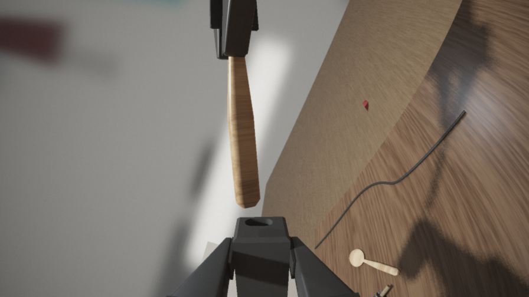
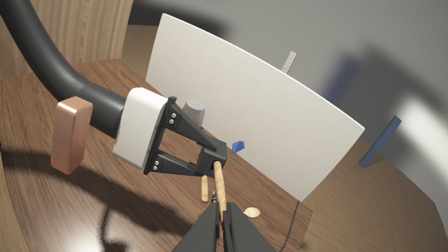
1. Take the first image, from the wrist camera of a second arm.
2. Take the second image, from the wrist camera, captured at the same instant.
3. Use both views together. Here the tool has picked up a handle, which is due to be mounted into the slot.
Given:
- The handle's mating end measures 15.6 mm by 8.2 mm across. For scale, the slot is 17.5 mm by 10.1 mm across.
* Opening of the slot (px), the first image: [258, 222]
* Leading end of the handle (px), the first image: [248, 206]
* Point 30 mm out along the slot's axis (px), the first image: [257, 176]
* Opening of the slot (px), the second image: [215, 166]
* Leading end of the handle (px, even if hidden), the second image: [217, 166]
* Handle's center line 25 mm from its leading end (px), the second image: [218, 175]
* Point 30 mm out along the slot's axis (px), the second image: [214, 178]
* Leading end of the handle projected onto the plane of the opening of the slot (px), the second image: [217, 162]
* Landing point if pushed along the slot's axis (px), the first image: [249, 222]
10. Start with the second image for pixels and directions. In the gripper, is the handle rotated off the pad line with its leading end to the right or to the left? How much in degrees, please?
4 deg left
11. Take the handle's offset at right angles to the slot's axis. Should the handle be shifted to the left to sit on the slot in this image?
Yes
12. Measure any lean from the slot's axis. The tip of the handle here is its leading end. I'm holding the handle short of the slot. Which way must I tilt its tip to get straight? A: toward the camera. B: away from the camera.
A
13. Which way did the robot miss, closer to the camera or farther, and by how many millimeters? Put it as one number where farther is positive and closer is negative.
-5 mm
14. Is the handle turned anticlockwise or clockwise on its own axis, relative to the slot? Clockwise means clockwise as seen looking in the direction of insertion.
Anticlockwise
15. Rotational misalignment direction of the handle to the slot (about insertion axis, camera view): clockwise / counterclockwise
counterclockwise
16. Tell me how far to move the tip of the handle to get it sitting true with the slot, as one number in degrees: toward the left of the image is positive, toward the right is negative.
-4°
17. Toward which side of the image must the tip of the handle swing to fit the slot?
Right
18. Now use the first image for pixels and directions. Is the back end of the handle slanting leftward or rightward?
It slants leftward.
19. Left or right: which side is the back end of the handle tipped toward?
Left
